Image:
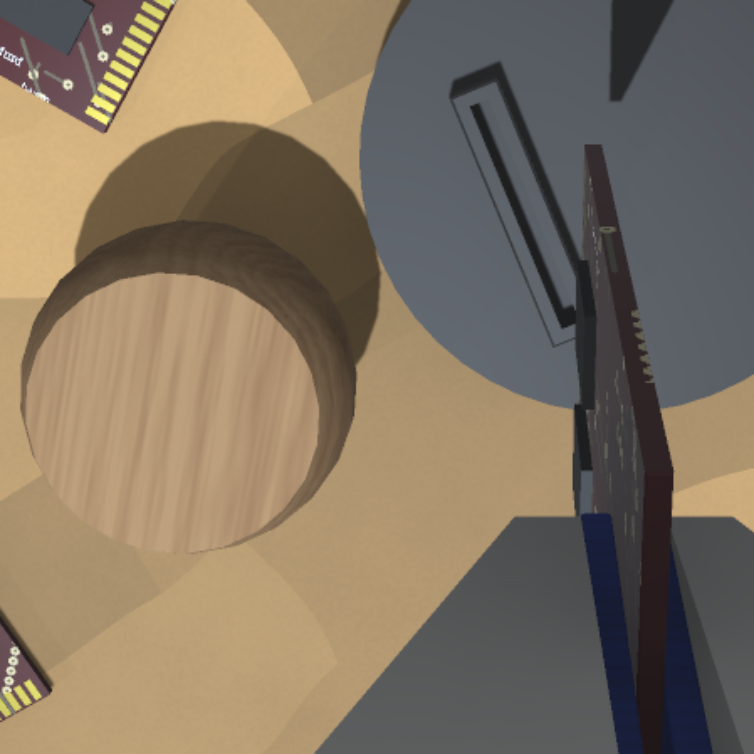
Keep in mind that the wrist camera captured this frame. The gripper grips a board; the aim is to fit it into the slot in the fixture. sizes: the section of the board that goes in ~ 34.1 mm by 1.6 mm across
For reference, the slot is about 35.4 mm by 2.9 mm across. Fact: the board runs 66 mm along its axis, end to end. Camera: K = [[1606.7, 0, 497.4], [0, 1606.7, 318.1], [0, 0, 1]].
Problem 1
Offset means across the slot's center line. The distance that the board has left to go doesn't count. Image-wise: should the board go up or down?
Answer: Down

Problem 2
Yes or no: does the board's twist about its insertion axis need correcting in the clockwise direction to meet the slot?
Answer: No

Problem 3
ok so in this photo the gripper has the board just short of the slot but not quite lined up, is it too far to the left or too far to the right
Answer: too far to the right

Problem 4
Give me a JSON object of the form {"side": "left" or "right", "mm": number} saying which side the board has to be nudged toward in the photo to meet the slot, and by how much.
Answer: {"side": "left", "mm": 3.5}

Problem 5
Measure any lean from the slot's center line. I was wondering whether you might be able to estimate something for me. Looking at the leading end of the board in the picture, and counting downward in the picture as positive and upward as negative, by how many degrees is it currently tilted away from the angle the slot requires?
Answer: -8°
